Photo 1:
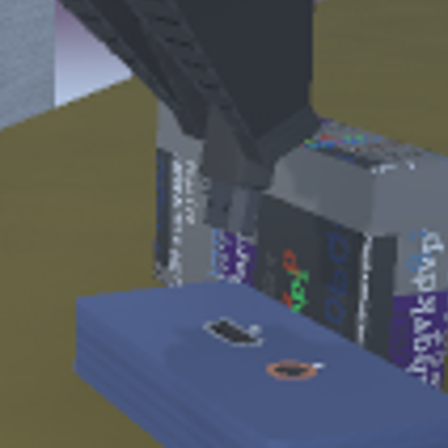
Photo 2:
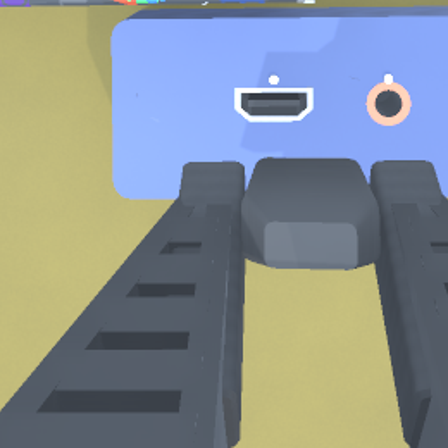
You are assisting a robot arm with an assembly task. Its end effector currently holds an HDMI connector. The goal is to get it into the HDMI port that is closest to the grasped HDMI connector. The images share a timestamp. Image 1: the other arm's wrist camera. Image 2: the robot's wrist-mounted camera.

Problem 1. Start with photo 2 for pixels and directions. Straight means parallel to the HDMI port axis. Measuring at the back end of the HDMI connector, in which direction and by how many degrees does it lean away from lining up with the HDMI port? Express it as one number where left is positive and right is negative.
+2°
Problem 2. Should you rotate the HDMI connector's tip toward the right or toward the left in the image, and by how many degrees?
Toward the left, 2°
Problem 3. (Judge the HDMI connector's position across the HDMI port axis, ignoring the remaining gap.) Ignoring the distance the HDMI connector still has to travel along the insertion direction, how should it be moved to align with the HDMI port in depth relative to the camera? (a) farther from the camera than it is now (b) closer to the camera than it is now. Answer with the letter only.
b
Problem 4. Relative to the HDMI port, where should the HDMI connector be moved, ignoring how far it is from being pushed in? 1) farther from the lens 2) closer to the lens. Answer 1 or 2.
2
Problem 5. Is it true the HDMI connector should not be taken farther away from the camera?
Yes
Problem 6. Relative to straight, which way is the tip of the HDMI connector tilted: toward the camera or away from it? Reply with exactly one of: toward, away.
away
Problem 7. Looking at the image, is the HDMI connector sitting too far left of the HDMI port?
No
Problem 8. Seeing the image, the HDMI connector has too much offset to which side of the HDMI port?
The right
